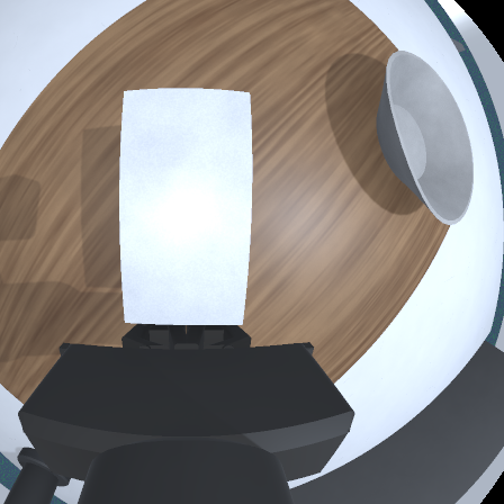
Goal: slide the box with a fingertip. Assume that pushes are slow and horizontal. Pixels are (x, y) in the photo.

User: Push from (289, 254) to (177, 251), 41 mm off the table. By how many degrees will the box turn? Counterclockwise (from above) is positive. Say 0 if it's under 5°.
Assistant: -39
